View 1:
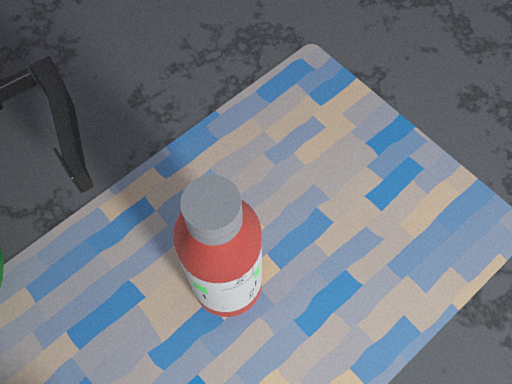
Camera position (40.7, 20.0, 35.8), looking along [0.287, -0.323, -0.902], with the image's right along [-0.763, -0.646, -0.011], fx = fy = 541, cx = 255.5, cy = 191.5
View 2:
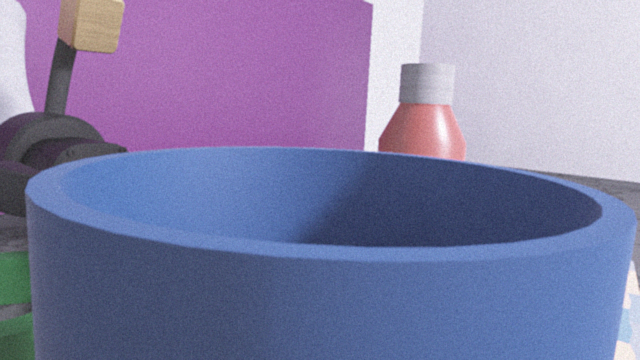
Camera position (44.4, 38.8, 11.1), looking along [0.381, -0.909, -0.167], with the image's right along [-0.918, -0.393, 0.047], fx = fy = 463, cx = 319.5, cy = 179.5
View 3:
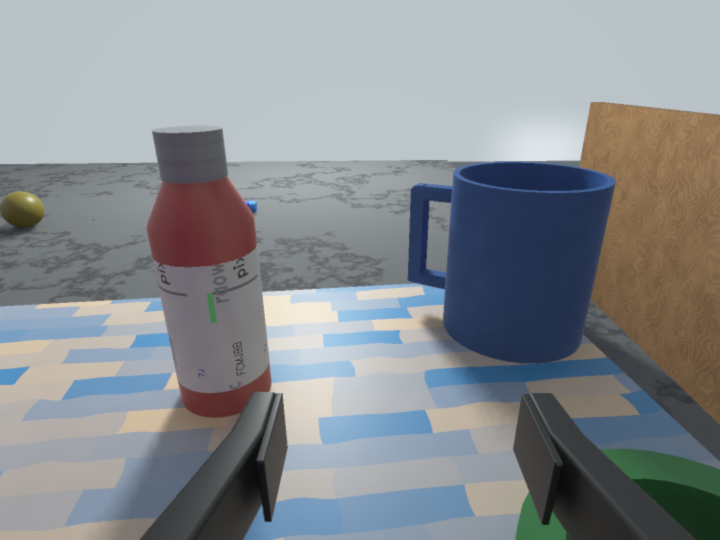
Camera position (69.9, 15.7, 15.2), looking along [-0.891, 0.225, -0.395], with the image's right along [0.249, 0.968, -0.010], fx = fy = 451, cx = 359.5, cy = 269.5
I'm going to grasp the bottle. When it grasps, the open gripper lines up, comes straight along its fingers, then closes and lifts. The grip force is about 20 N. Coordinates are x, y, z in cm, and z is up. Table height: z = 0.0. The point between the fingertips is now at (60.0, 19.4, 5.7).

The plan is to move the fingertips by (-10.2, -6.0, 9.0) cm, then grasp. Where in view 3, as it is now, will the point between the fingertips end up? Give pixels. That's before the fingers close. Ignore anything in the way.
(176, 92)

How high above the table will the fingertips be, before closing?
14.7 cm

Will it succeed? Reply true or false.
false
